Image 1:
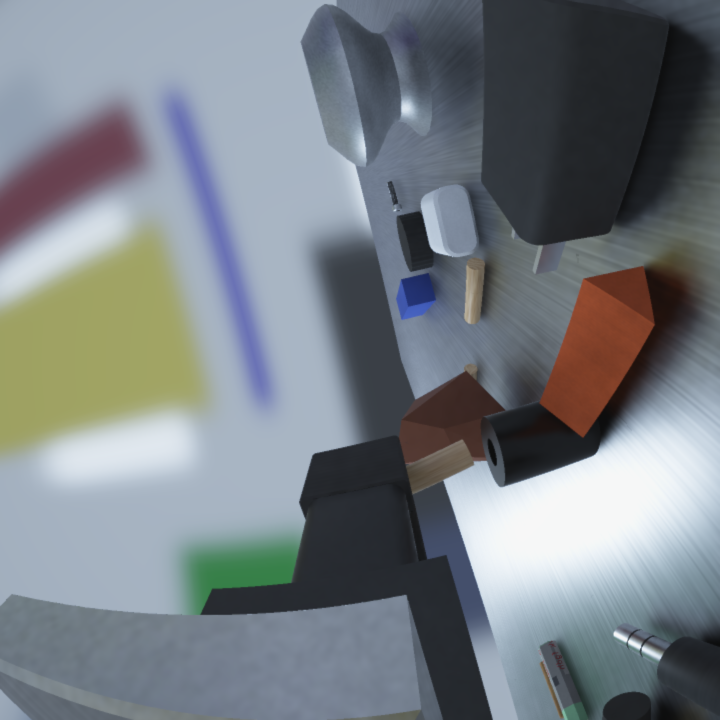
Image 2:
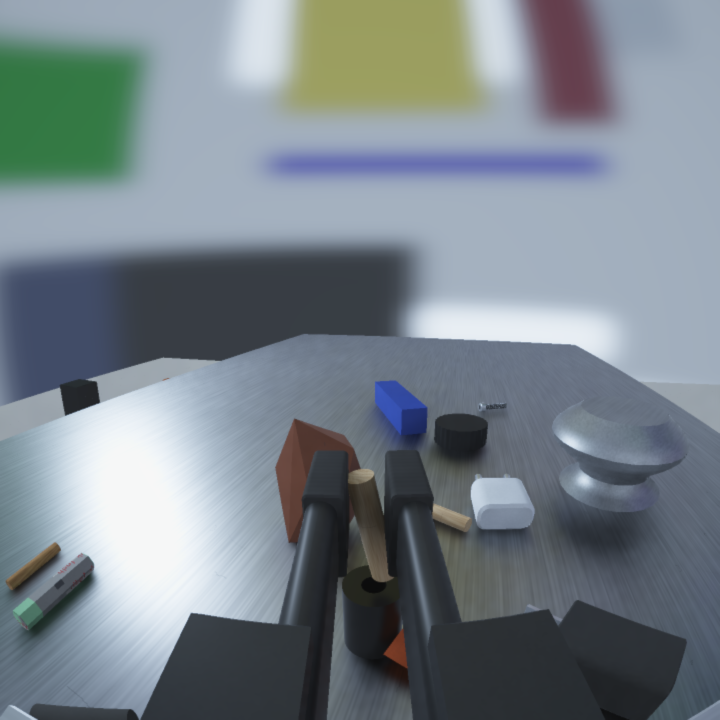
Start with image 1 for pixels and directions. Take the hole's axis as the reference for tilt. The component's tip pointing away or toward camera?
toward

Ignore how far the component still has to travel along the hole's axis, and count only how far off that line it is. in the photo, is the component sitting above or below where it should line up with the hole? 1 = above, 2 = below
1

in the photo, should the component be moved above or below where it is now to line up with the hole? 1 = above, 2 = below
2

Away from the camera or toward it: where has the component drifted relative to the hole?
Toward it

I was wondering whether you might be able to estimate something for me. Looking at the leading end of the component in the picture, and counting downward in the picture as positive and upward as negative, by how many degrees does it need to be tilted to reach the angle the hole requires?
+11°
